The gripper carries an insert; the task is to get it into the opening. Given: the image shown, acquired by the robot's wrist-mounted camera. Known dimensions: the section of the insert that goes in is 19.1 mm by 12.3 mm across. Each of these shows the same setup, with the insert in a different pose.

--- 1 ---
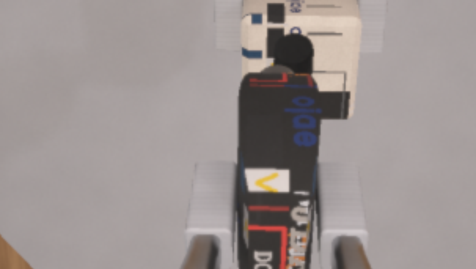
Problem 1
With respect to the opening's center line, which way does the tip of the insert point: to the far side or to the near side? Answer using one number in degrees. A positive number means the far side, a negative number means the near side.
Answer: 4
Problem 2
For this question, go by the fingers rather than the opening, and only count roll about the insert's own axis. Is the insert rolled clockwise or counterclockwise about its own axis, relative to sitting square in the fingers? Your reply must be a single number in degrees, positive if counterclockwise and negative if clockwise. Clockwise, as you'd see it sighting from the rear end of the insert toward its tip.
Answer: -1
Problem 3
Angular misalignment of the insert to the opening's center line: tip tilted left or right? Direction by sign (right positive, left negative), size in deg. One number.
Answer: -1
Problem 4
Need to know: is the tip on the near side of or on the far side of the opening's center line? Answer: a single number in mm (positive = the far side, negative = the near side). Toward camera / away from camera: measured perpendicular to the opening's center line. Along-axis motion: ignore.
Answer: -1
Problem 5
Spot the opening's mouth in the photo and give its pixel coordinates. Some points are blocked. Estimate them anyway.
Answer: (293, 60)
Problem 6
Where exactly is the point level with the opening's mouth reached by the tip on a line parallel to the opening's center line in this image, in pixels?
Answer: (276, 58)
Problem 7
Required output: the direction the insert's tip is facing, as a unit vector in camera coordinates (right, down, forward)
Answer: [0.00, -0.52, 0.86]

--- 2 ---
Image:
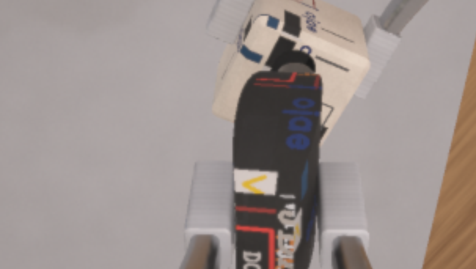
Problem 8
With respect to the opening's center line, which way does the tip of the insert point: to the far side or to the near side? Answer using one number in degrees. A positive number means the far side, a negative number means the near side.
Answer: 3
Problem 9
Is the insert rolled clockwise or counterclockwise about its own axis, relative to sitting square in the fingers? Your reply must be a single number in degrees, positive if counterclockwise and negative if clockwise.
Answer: 0
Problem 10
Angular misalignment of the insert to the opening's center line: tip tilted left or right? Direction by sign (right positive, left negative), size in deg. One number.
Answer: 6
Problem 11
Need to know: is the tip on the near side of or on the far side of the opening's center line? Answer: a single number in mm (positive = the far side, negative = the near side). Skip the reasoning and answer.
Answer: 1
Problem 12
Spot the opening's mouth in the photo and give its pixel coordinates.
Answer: (289, 77)
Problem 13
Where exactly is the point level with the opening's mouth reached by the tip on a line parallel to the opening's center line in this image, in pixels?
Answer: (295, 80)
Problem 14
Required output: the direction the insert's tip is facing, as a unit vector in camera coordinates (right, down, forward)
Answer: [0.12, -0.53, 0.84]

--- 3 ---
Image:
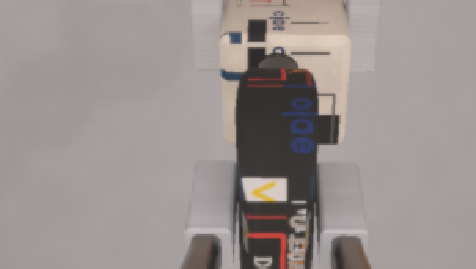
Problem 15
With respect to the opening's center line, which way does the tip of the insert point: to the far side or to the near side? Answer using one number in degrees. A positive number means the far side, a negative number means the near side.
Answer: 0
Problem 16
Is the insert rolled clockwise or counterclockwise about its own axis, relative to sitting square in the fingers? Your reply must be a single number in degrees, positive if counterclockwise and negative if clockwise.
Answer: 0
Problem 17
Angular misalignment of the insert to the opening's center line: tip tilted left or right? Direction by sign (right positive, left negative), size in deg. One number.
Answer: 0
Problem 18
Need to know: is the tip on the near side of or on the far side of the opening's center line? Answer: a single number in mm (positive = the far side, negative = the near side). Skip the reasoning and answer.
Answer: 0
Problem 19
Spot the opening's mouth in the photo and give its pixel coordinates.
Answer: (277, 82)
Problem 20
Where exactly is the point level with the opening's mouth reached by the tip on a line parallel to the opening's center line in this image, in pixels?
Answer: (277, 82)
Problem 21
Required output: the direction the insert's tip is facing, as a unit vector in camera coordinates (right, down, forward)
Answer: [0.01, -0.58, 0.82]

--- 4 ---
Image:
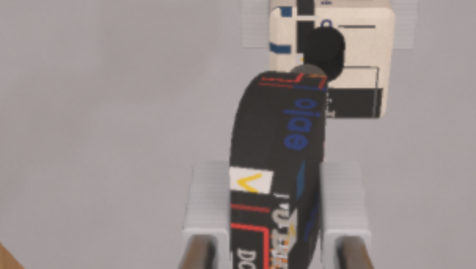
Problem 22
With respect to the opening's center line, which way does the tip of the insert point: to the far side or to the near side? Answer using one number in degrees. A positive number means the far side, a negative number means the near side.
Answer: 2
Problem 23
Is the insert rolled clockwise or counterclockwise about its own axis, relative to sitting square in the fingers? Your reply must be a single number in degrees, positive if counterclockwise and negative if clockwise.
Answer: 0
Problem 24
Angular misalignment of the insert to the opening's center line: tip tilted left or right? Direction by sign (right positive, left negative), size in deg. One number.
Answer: 10
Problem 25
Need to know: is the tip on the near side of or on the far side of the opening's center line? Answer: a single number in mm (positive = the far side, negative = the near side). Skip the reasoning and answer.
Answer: 4
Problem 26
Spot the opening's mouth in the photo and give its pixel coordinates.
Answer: (324, 55)
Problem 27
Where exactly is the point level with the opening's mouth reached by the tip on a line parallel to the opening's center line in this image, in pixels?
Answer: (305, 69)
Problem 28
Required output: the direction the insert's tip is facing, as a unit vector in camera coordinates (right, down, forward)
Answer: [0.19, -0.52, 0.83]

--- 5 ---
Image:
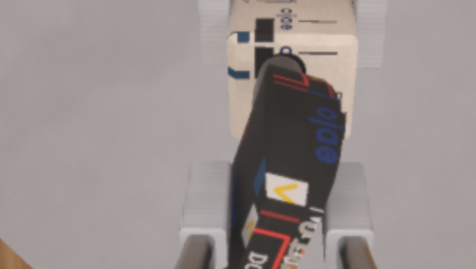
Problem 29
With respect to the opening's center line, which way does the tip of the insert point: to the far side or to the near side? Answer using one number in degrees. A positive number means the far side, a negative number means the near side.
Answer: 3
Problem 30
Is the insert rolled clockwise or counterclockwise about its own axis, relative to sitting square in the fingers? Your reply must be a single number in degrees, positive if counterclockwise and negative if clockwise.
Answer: -17
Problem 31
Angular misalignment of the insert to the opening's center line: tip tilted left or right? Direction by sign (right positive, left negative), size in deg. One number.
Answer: -1
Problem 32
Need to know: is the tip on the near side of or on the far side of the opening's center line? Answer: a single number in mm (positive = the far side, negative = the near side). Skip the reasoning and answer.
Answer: 0
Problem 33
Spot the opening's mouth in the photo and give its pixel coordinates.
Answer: (284, 80)
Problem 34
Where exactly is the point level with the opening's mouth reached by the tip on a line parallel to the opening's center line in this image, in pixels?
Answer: (277, 80)
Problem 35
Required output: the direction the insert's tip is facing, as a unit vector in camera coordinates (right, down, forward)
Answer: [0.01, -0.58, 0.82]

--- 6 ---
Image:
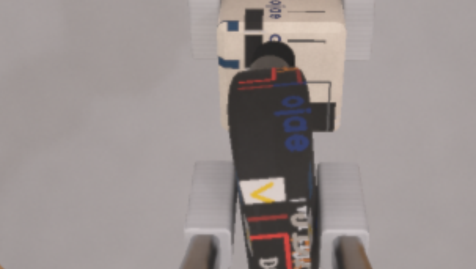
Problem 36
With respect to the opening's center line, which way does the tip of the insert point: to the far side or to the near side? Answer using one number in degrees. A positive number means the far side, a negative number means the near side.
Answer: 0
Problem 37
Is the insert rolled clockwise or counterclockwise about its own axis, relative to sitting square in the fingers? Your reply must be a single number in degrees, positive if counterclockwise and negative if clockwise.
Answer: 5
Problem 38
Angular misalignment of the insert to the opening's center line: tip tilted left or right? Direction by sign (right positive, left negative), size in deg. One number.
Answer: -2
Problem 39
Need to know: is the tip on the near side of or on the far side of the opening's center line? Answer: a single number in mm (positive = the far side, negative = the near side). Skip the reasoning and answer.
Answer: 1
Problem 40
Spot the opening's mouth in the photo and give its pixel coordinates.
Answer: (273, 69)
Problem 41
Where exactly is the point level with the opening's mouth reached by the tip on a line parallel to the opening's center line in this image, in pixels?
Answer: (270, 74)
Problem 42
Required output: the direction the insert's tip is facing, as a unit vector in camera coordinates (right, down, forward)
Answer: [-0.03, -0.58, 0.82]

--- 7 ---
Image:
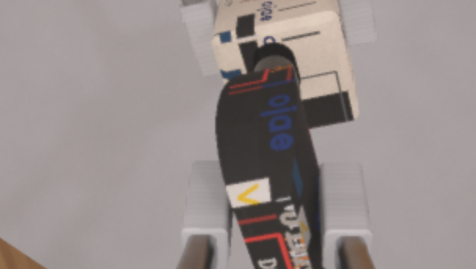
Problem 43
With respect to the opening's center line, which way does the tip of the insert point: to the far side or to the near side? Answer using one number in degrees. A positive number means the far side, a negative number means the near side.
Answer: 0
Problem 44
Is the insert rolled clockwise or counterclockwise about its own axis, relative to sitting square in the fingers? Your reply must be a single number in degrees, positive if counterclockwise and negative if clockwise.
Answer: 14
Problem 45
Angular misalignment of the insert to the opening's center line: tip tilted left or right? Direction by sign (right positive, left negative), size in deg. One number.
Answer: -1
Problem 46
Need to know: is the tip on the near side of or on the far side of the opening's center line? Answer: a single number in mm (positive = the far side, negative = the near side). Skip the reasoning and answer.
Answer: 2
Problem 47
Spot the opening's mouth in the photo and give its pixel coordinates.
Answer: (276, 71)
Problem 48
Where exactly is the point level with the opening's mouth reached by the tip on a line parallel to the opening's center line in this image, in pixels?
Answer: (277, 77)
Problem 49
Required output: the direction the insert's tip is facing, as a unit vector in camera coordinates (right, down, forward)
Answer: [0.01, -0.58, 0.82]

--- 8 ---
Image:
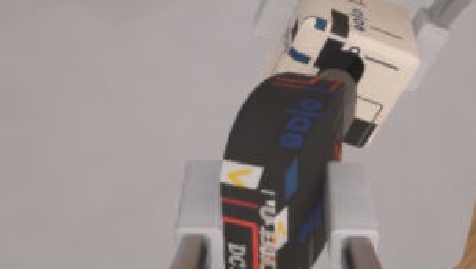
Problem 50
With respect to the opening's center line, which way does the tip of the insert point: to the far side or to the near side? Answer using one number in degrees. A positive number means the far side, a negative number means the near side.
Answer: 10
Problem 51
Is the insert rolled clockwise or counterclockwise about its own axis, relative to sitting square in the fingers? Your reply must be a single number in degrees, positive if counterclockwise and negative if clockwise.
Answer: 1
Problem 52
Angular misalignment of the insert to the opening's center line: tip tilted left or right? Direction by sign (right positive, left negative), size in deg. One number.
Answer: 17
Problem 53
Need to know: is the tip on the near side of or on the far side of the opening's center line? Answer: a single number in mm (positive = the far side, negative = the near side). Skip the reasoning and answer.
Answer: 2
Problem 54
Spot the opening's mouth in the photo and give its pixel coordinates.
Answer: (338, 77)
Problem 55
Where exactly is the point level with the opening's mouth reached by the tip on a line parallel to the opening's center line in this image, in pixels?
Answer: (335, 82)
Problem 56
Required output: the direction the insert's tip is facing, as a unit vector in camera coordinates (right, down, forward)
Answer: [0.35, -0.48, 0.80]
